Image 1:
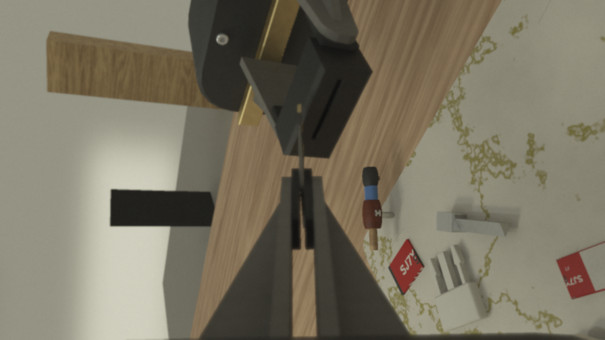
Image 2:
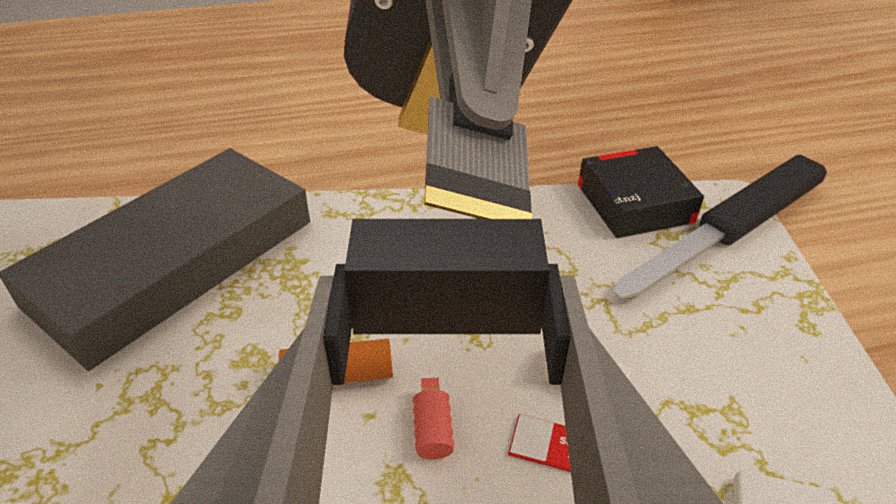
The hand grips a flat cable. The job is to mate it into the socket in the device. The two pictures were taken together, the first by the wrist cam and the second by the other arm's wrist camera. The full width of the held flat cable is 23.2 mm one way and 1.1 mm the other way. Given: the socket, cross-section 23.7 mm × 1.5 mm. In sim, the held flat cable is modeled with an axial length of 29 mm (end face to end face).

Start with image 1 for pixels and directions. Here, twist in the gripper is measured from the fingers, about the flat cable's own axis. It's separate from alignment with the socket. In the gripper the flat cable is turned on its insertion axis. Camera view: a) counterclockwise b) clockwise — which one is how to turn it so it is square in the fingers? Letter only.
b
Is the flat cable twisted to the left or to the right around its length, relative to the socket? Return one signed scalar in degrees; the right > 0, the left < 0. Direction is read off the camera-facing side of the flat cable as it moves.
-22
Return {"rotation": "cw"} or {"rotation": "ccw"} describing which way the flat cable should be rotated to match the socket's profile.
{"rotation": "cw"}
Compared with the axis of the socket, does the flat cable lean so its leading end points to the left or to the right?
Right
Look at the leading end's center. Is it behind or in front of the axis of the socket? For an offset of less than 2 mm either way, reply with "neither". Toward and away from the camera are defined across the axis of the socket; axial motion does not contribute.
Behind
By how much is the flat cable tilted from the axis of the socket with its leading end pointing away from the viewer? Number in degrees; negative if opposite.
7
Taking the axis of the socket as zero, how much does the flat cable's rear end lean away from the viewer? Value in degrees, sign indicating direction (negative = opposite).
-7
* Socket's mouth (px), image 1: (326, 111)
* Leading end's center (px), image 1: (301, 134)
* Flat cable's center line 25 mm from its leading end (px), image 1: (302, 190)
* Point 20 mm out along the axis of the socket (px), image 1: (345, 155)
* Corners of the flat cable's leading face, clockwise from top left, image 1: (297, 104), (300, 104), (304, 160), (301, 160)
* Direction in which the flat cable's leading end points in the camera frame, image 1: [-0.01, -0.69, 0.72]
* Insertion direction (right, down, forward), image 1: [-0.24, -0.72, 0.66]
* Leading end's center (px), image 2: (479, 217)
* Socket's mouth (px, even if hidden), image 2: (433, 242)
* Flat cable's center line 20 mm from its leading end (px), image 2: (478, 142)
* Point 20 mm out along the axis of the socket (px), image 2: (434, 183)
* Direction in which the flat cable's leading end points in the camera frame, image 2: [-0.02, 0.83, -0.55]
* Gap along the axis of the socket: 1.1 mm
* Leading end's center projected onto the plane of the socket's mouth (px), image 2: (479, 220)
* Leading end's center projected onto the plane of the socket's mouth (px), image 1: (300, 131)
